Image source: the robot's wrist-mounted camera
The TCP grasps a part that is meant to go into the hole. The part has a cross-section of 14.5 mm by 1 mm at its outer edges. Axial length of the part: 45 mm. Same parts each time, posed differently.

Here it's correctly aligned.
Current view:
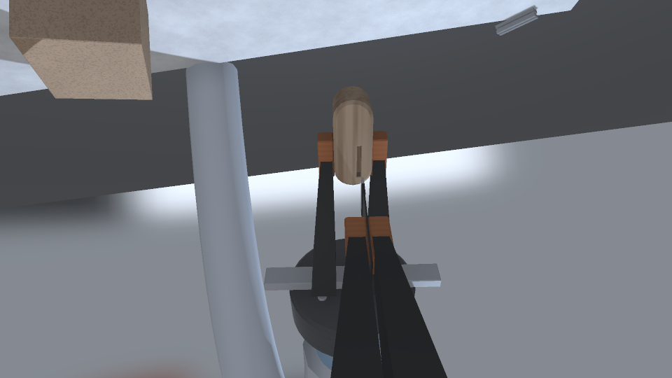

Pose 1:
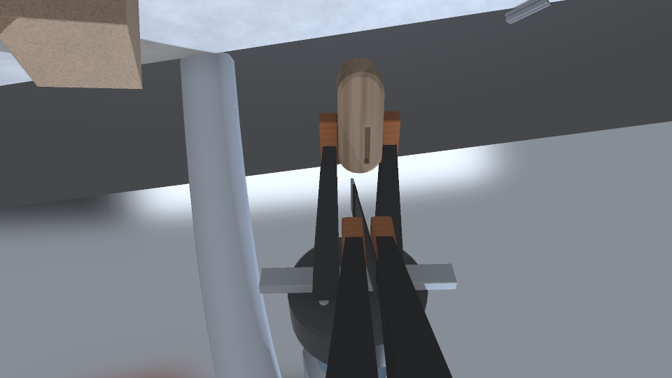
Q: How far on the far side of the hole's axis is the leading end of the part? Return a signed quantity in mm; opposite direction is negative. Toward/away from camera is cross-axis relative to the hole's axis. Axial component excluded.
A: 17

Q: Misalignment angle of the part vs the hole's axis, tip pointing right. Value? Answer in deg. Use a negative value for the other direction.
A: -7
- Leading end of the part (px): (352, 194)
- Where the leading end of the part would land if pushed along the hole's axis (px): (351, 186)

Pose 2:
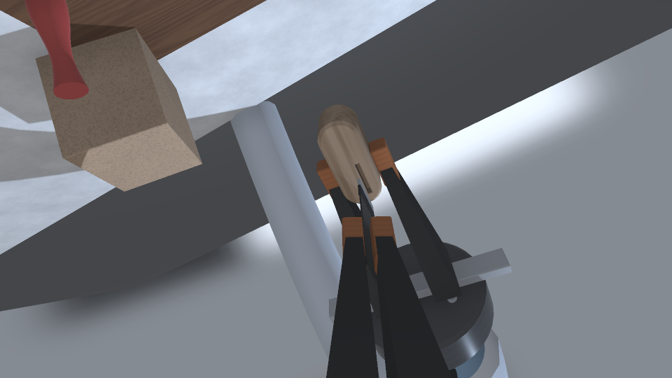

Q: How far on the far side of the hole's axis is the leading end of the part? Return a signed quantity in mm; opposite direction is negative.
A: 0

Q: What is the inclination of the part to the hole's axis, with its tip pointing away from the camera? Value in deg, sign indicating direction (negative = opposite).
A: 0

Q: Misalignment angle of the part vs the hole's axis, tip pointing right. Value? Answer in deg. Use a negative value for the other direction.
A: 0
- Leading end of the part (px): (365, 193)
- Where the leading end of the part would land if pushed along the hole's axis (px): (363, 178)

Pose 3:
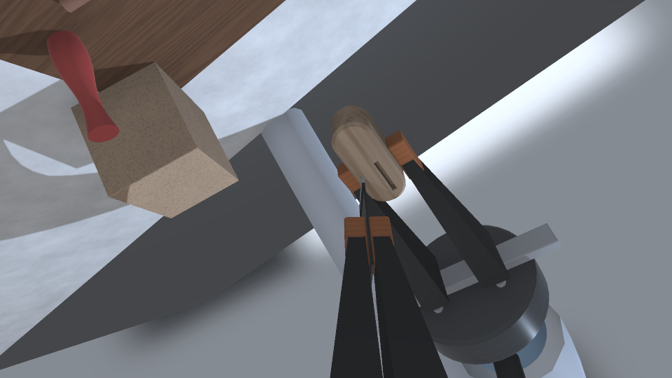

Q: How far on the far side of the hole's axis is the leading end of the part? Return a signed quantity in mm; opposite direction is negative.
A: 1

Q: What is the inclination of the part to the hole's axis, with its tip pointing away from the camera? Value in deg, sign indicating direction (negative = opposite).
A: -1

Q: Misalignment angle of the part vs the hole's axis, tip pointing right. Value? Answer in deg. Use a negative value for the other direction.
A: 0
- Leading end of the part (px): (361, 192)
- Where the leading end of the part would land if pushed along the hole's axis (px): (360, 181)

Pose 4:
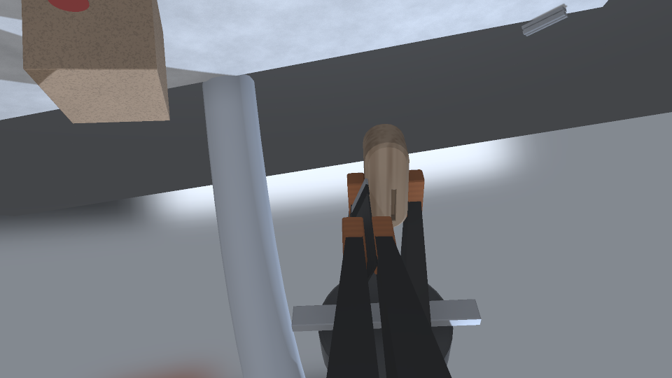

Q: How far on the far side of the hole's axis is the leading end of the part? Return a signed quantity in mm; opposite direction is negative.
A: -8

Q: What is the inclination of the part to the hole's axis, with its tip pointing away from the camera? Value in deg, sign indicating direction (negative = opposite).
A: 0

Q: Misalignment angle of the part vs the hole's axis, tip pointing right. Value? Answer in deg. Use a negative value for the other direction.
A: -1
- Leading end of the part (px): (359, 193)
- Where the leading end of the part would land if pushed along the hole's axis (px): (359, 192)

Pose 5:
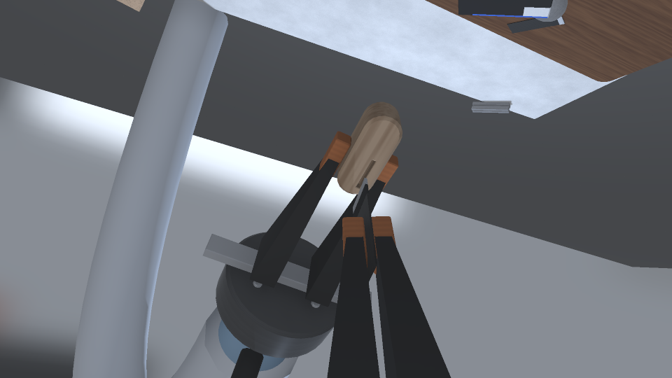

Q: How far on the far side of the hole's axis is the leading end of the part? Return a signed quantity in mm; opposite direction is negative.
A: -5

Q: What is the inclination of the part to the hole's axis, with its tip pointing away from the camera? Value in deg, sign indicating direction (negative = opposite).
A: -1

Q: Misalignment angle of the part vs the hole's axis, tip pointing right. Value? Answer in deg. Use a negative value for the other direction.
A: -3
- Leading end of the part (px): (359, 193)
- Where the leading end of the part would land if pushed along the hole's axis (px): (359, 164)
